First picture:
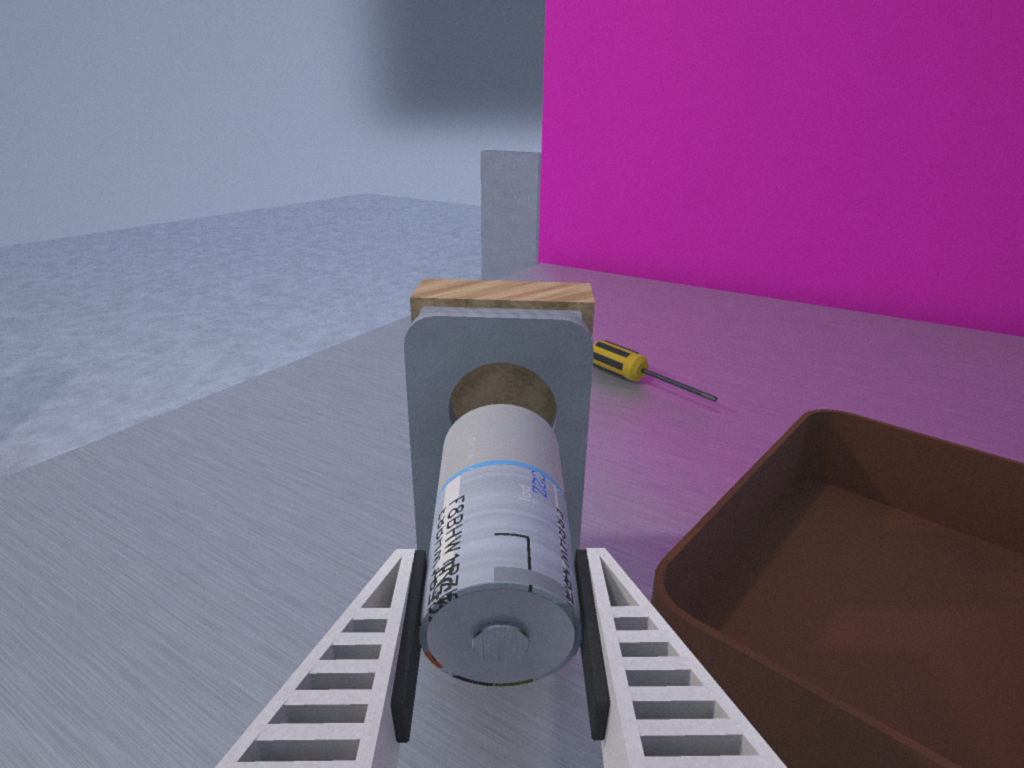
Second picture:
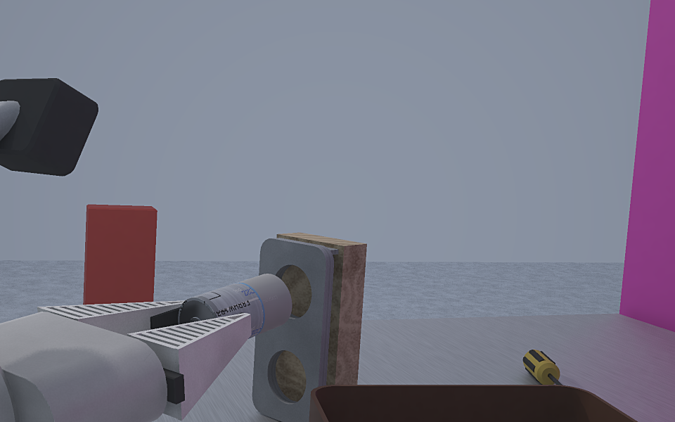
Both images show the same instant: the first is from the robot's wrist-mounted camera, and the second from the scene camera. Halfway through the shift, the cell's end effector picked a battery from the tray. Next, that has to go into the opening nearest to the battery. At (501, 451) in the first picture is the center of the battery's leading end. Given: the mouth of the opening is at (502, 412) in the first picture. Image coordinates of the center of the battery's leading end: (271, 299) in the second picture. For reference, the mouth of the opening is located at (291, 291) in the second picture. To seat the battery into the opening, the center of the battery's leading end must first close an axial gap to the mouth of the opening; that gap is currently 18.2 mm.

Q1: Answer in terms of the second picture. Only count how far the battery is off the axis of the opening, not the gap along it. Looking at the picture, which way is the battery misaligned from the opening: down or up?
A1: Down
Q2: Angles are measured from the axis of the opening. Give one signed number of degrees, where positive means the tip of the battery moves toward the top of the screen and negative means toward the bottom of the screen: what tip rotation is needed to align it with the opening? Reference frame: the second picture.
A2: -8
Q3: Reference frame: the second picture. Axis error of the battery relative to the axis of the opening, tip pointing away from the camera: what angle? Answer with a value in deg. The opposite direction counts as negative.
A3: 2
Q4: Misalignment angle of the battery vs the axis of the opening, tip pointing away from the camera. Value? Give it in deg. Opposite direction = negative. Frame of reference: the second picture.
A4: 2
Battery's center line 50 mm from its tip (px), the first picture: (500, 594)
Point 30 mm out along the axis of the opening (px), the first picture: (495, 464)
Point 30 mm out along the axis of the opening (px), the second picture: (257, 297)
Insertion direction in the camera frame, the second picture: [0.64, -0.03, 0.76]
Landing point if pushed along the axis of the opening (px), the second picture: (292, 296)
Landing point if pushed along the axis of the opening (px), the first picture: (505, 421)
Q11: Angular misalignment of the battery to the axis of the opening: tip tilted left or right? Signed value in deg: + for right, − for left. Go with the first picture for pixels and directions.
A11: -5
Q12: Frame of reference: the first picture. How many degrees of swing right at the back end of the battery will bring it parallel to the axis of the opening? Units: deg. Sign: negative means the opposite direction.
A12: -5
